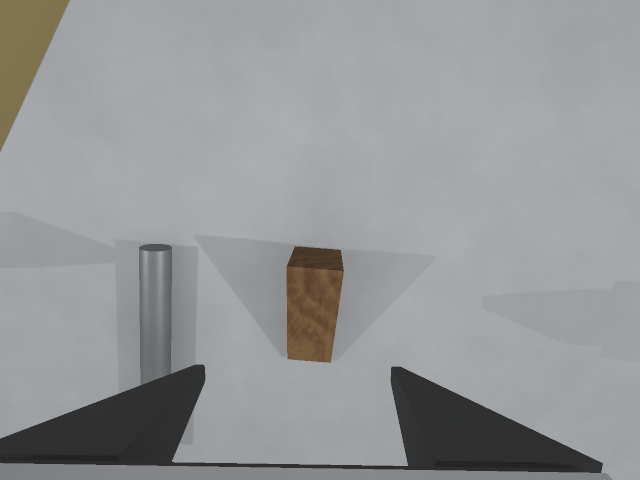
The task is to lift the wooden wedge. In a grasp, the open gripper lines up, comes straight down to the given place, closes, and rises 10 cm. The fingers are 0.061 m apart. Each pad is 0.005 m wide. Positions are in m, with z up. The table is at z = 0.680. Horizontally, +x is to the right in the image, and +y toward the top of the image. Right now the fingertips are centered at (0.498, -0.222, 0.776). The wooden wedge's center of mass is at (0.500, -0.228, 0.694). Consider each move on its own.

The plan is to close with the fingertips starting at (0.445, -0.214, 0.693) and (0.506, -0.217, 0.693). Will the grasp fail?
Yes.

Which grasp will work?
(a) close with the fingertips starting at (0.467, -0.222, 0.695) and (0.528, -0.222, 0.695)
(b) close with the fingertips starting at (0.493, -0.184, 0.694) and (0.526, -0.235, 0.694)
(a)

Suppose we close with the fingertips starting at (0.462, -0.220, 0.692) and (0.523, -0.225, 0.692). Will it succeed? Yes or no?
Yes

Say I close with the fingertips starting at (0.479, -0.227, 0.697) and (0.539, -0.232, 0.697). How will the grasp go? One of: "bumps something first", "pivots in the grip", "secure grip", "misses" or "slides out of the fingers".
secure grip

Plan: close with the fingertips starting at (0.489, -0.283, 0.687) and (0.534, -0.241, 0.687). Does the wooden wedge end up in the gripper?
No.

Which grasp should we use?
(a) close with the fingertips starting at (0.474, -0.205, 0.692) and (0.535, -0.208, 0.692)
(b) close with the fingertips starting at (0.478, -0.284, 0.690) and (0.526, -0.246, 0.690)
(a)

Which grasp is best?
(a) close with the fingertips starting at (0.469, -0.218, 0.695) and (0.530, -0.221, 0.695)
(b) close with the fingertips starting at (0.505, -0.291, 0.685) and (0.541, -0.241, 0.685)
(a)
